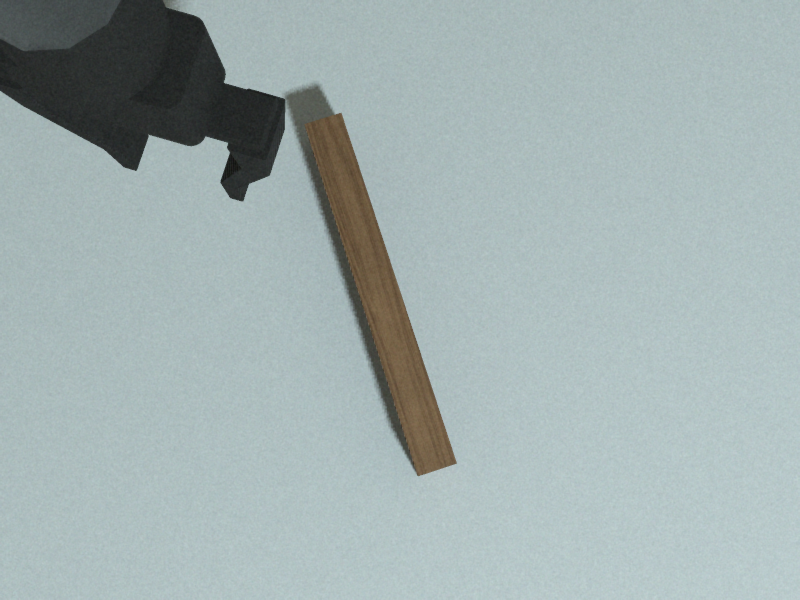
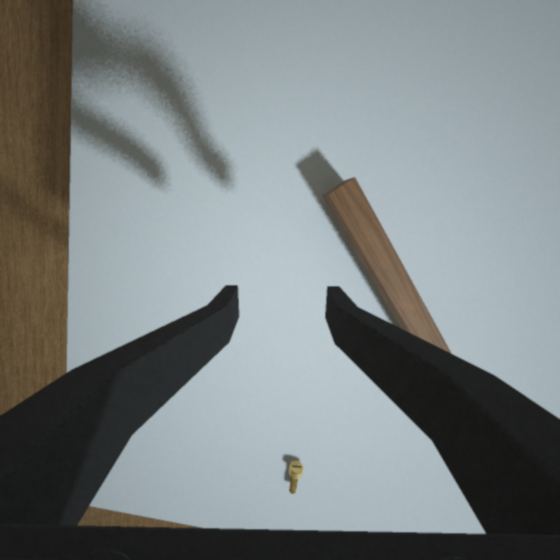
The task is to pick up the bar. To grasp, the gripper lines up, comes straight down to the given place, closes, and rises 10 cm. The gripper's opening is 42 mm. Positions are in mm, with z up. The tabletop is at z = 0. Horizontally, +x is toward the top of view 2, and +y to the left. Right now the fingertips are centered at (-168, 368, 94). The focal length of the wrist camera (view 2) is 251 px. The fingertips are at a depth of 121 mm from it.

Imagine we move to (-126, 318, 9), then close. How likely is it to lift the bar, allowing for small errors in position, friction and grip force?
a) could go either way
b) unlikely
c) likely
a
